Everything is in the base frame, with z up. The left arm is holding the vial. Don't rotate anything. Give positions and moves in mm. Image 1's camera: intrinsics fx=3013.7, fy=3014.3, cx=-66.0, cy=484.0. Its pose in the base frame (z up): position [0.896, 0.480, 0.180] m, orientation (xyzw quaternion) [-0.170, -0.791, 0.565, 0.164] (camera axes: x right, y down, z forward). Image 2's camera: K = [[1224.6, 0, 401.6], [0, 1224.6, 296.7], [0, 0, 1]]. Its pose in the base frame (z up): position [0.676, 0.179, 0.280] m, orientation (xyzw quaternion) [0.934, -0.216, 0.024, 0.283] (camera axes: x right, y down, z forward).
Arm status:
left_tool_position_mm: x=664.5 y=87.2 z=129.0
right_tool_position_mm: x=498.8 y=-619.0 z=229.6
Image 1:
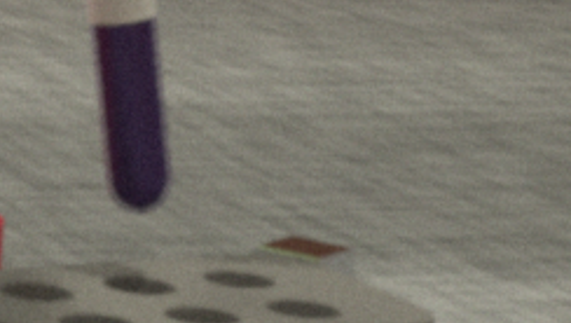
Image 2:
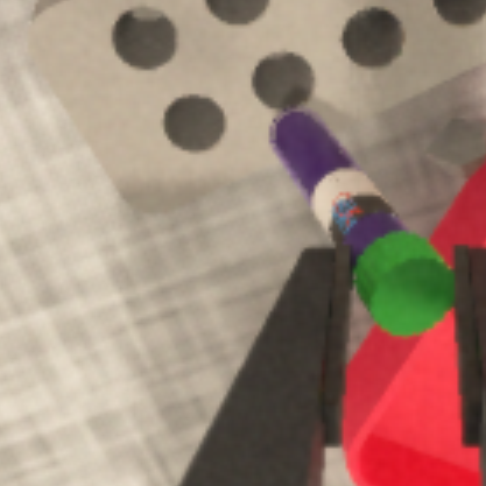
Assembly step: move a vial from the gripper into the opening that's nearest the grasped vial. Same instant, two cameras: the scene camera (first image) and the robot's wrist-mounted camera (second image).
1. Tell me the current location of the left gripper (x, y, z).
x=664.5 y=87.2 z=129.0
